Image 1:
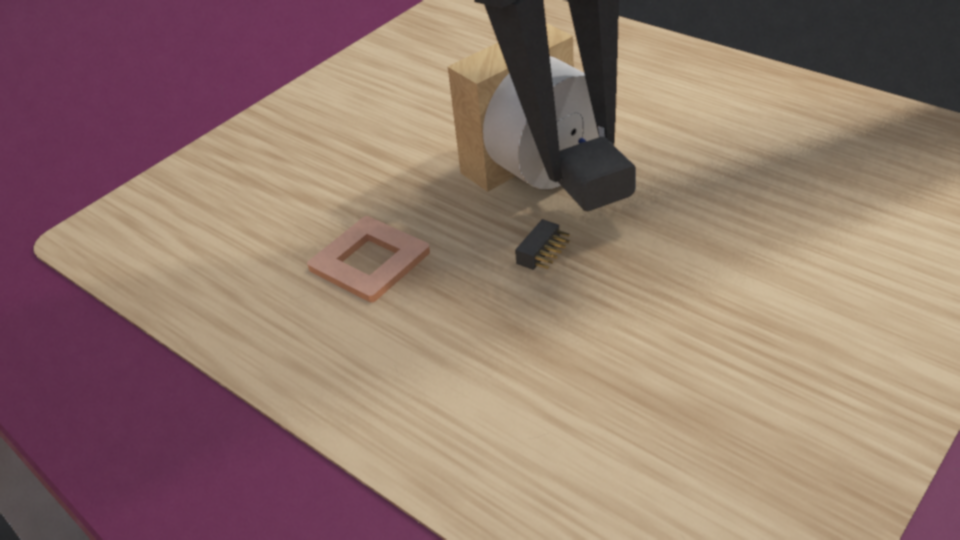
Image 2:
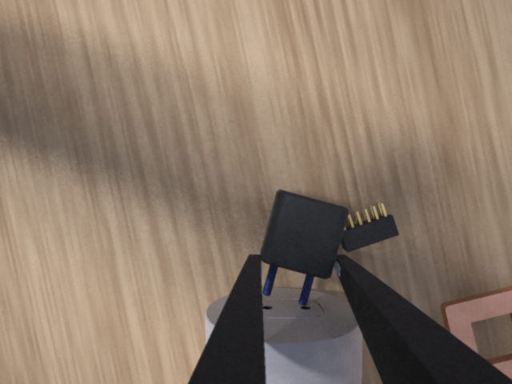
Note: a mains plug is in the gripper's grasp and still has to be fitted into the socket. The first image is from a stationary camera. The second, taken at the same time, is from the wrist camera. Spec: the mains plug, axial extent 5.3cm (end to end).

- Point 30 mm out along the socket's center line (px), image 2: x=286, y=247
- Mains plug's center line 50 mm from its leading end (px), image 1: x=607, y=186
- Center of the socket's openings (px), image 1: x=562, y=138

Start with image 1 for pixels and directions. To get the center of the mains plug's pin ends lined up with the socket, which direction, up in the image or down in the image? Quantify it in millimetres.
Up, 1.9 mm

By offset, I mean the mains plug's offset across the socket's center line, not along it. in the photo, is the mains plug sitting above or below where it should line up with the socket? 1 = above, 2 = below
2

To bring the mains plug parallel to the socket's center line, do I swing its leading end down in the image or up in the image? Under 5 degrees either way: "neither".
Down

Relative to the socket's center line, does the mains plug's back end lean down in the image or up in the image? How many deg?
Down, 10 degrees
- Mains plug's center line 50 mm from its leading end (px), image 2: x=310, y=204
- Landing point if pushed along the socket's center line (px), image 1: x=563, y=142
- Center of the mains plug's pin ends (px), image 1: x=566, y=144

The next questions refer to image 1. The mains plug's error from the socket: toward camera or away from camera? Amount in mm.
Away from camera, 3.2 mm.

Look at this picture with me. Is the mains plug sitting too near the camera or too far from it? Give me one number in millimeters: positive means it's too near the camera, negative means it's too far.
-3.2 mm

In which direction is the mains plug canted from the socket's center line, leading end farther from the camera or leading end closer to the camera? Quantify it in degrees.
Farther, 12 degrees
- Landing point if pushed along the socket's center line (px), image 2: x=284, y=305
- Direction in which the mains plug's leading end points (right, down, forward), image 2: [-0.26, 0.97, 0.04]
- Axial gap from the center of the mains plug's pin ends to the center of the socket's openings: 3.0 mm
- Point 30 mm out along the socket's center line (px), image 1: x=596, y=158
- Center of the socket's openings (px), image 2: x=286, y=307
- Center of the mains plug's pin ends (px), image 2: x=284, y=299
